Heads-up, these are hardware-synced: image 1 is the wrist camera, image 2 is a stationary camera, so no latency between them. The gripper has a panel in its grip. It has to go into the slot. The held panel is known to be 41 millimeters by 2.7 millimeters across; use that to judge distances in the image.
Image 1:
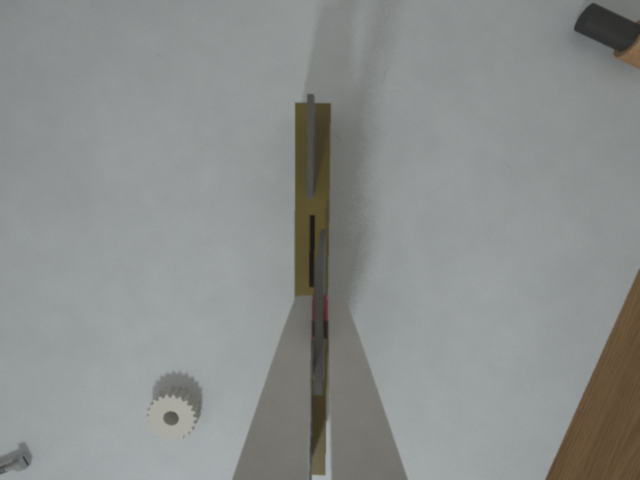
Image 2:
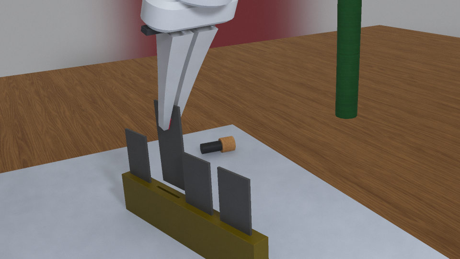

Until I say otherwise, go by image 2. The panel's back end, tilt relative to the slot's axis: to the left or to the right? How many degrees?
Left, 1.0°
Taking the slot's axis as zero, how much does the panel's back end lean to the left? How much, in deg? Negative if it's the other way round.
1.0
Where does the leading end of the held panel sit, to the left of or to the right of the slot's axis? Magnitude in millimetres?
Right, 8.8 mm
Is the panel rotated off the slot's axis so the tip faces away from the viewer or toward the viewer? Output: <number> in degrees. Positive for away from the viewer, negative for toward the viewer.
0.8
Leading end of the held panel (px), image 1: (323, 266)
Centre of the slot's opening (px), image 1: (311, 251)
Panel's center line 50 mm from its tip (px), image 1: (321, 293)
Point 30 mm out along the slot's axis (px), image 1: (310, 263)
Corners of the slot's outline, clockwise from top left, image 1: (309, 215), (315, 215), (314, 287), (308, 287)
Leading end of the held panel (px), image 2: (175, 185)
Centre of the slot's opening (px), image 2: (167, 191)
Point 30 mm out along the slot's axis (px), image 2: (165, 167)
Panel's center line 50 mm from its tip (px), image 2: (170, 143)
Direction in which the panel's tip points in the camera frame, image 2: [0.06, 0.93, 0.36]
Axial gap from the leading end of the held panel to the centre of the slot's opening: 7.6 mm
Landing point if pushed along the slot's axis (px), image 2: (176, 191)
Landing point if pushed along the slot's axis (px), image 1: (323, 263)
